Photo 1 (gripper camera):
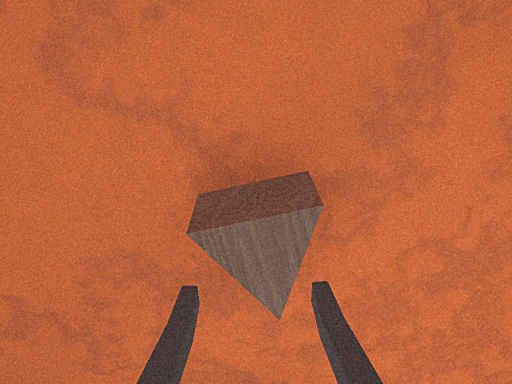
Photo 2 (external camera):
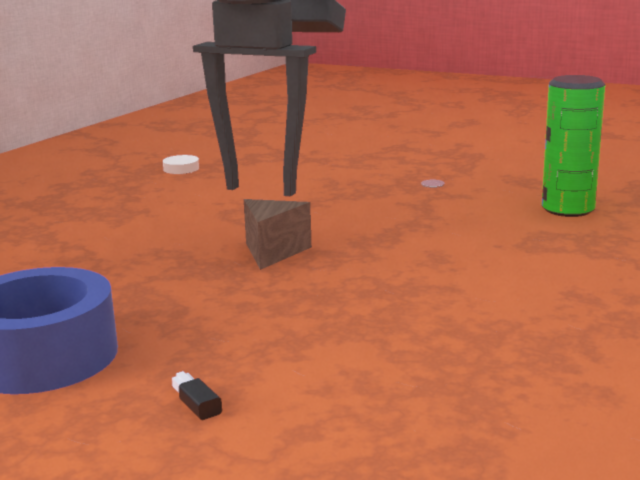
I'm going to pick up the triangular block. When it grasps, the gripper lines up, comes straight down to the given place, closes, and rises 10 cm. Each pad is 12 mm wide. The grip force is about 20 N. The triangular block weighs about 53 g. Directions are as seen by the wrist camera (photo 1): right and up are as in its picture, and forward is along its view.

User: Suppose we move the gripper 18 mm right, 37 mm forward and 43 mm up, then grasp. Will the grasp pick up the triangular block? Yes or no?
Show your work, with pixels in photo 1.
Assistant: Open fingertips: [242, 196] and [333, 194]
Their height above the table: 11 mm
Way in: a finger hits the triangular block at [239, 238].
Answer: No
